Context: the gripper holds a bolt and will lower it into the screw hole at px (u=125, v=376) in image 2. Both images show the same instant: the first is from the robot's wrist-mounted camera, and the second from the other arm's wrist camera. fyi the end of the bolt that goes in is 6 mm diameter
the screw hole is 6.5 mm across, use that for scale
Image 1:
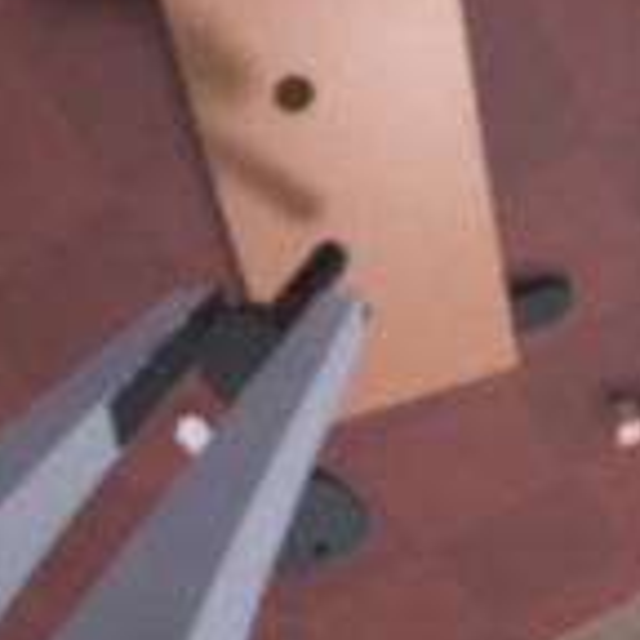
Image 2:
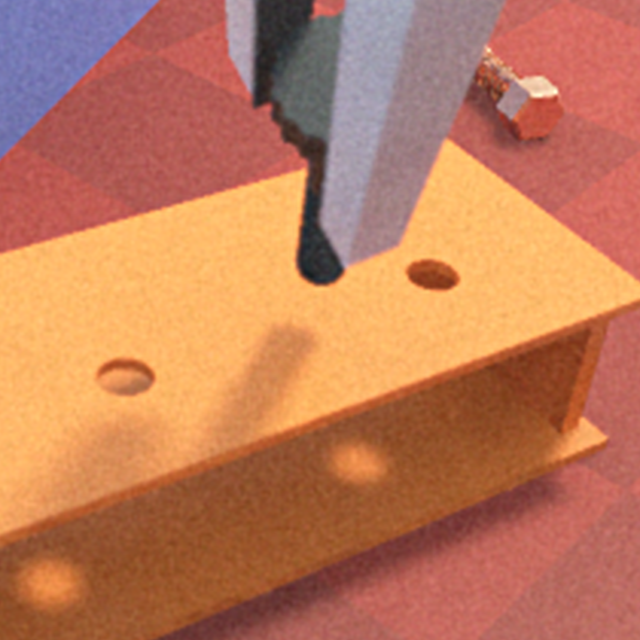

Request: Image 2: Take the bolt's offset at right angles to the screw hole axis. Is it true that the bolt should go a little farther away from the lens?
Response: No
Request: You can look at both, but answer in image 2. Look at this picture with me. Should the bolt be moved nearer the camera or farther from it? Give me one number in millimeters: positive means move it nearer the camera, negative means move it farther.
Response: +13.5 mm
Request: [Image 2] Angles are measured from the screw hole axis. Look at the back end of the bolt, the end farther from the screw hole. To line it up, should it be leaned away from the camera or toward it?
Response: Away
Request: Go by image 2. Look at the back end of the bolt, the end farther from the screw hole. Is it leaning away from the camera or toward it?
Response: Toward it
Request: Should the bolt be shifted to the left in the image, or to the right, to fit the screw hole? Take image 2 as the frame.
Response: It should be shifted to the left.
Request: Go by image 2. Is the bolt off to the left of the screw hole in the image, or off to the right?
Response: It's off to the right.
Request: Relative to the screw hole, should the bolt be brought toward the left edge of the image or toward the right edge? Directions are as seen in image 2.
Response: It should be brought toward the left edge.
